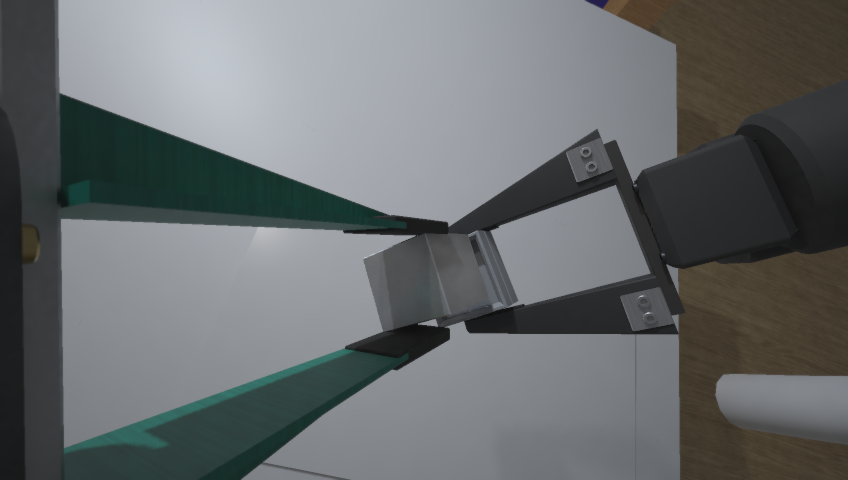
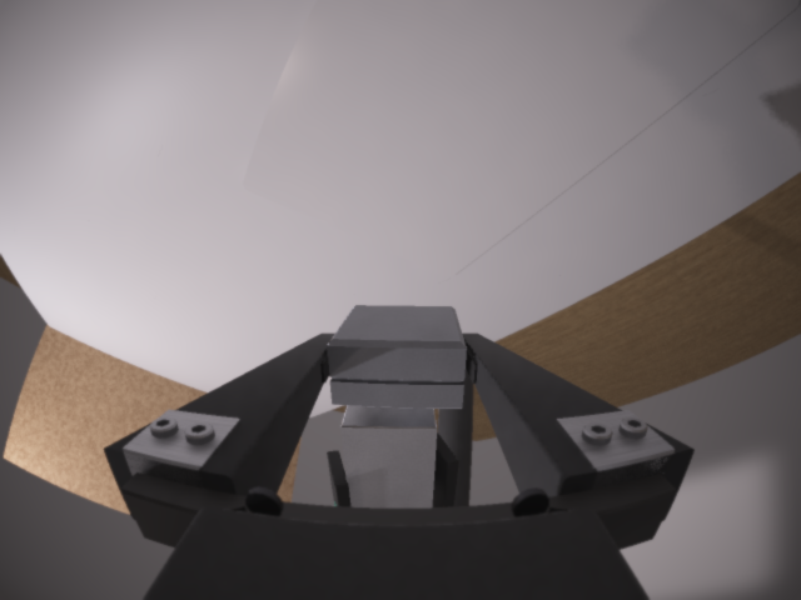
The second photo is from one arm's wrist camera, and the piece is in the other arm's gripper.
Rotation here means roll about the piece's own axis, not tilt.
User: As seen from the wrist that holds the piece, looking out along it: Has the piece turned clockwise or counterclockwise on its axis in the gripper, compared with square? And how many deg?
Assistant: 18.4° counterclockwise

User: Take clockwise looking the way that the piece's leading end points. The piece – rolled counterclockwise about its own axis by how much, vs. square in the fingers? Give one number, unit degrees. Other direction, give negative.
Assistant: 18.4

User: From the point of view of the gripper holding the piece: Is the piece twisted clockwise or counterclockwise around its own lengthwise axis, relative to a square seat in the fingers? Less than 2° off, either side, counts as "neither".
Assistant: counterclockwise
